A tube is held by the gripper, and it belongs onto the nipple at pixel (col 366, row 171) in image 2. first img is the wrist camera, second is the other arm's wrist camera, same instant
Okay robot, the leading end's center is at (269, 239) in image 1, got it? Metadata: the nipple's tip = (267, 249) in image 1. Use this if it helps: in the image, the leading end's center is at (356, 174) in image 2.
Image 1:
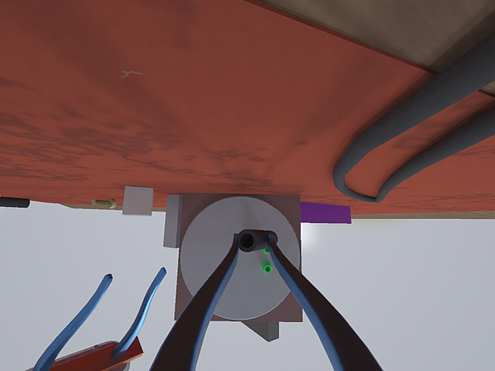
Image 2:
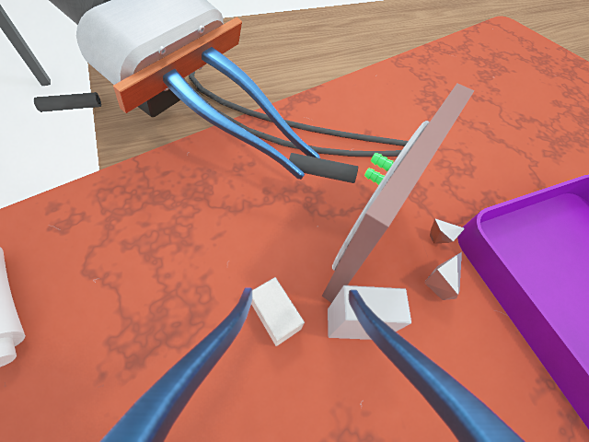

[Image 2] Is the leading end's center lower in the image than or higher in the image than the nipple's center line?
Lower

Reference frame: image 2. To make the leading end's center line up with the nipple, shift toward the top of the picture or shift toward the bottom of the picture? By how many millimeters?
Up, 5 mm

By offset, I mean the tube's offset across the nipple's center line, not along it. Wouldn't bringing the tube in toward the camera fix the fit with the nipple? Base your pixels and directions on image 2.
Yes

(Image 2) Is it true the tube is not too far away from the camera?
No

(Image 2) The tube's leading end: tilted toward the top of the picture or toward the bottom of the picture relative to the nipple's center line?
Up

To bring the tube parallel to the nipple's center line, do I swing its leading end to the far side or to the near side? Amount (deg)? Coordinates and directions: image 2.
Near side, 13°

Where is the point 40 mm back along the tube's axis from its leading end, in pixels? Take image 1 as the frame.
(251, 240)

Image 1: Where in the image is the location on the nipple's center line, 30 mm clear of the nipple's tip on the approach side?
(273, 255)

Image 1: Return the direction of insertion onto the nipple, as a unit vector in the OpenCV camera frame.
[-0.02, 0.16, 0.99]

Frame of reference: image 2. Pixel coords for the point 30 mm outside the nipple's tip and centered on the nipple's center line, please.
(328, 150)

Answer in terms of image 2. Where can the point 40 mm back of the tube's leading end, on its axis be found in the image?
(300, 163)

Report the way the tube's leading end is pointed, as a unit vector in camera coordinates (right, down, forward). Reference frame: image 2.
[0.97, 0.22, -0.09]

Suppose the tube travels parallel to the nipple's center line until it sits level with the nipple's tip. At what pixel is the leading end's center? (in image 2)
(363, 179)

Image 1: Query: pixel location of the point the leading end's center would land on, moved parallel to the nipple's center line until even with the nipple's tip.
(269, 238)
